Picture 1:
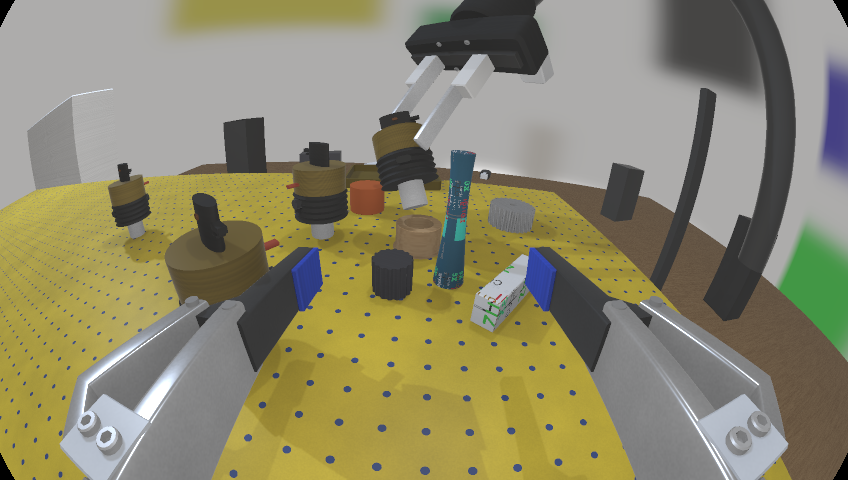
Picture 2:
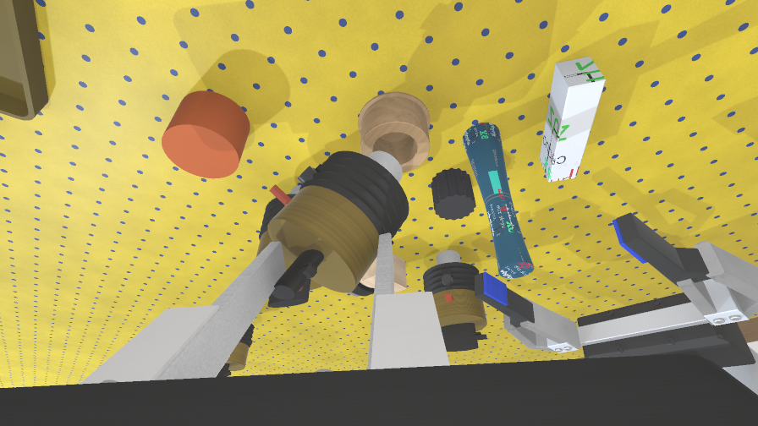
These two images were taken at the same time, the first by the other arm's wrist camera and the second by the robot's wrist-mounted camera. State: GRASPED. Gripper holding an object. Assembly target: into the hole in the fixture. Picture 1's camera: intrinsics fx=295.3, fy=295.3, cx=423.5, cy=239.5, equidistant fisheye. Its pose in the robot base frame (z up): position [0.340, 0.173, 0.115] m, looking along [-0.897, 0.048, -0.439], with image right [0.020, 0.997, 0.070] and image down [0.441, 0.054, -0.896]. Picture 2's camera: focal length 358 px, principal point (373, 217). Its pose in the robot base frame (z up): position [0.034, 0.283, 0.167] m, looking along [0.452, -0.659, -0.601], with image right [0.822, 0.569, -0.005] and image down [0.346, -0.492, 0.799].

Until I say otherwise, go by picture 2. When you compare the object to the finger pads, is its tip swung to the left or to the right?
right

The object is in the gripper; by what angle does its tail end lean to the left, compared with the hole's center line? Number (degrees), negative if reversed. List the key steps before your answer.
Tip at (385, 166)
50 mm back along its center line: (329, 234)
If it were straight, that would be at (387, 248)
The difference has a component of 57.7 px to the left
At about 2.26 px/mm, that's 57.7 / 2.26 = 25.5 mm
Its tail end leans asin(25.5 / 50) = 31° that way, so its tip points to the right
=> 31

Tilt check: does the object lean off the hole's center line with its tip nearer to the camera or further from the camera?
further
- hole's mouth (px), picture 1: (419, 222)
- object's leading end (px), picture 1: (415, 207)
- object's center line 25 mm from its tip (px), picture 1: (408, 177)
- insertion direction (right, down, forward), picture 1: [-0.07, 0.90, 0.44]
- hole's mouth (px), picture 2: (395, 150)
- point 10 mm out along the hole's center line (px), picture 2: (395, 163)
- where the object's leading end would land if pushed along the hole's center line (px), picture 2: (385, 150)
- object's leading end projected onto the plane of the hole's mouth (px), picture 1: (414, 220)
